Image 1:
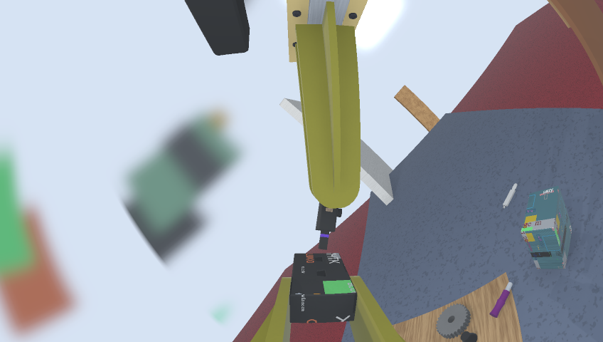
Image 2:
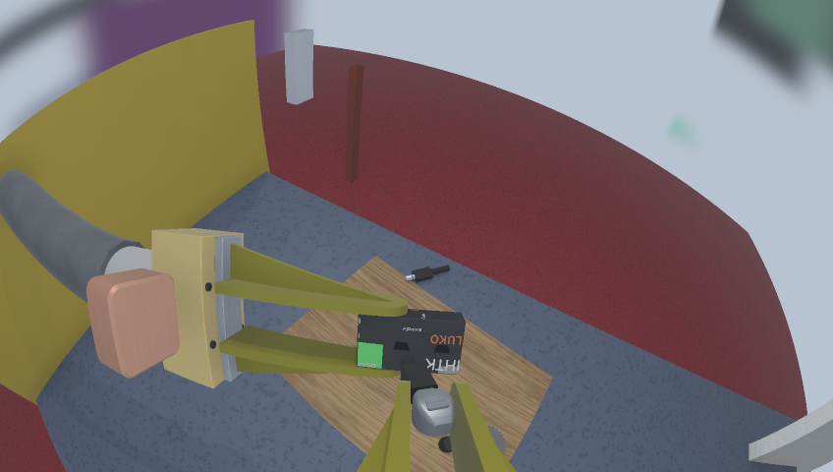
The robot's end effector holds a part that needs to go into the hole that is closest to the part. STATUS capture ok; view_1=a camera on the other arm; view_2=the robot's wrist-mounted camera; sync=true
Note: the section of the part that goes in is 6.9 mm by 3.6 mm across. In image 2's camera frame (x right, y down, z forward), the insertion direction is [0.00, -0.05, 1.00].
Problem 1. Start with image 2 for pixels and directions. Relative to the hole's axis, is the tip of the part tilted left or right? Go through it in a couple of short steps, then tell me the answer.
Tip at (406, 358)
30 mm back along its center line: (428, 402)
If it were straight, that would be at (404, 393)
The difference has a component of 24.7 px right
At about 2.75 px/mm, that's 24.7 / 2.75 = 9.0 mm
Its back end leans asin(9.0 / 30) = 17° that way, so its tip points left
Answer: left
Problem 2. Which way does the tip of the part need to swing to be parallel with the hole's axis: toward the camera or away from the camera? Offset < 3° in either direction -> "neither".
away
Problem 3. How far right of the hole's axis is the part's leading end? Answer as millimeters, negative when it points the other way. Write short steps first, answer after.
Tip at (406, 358), hole at (401, 346)
Gap along the axis ≈ 12.4 mm
Pushed straight in, it lands at (407, 347)
Its miss has a component of 5.8 px right
Scale that way ≈ 2.05 px/mm
Offset = 5.8 / 2.05 = 2.8 mm
Answer: 2.8
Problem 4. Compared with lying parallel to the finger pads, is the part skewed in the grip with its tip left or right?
left
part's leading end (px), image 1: (322, 249)
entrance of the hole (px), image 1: (321, 272)
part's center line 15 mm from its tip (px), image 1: (326, 221)
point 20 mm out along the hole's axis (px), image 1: (322, 236)
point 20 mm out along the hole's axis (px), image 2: (399, 364)
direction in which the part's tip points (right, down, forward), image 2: [-0.29, -0.22, 0.93]
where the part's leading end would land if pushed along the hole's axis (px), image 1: (321, 270)
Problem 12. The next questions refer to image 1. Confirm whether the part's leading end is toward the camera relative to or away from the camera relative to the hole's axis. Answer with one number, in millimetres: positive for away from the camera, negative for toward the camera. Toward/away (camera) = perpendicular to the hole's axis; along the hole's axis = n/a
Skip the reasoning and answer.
2.9
